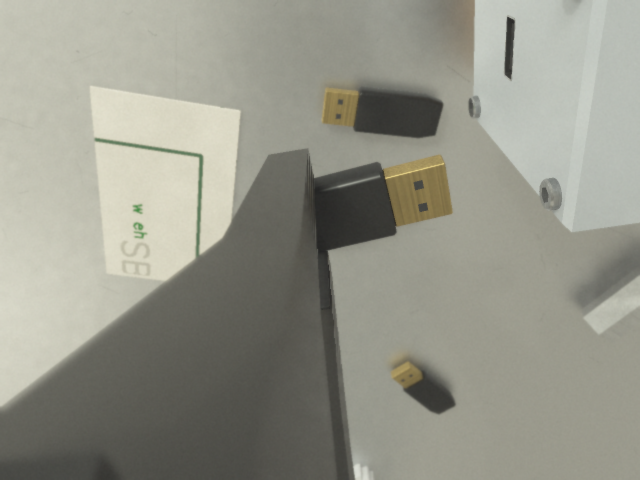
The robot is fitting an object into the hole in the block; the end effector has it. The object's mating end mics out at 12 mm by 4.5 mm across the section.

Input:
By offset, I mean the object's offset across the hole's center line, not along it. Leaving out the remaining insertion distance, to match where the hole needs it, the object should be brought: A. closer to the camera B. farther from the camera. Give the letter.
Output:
B
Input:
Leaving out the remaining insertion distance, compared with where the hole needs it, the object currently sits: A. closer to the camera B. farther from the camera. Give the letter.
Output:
A
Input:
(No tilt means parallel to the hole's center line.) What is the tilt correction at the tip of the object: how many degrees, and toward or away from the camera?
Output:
4° away from the camera
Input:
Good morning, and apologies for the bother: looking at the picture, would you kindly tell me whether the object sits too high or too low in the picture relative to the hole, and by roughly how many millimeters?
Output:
Too low, by 25 mm
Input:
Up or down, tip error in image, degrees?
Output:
Up 6°
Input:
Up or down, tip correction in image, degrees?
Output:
Down 6°
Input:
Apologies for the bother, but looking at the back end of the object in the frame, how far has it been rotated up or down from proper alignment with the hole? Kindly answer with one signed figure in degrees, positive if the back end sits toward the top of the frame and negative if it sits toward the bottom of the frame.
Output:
-6°
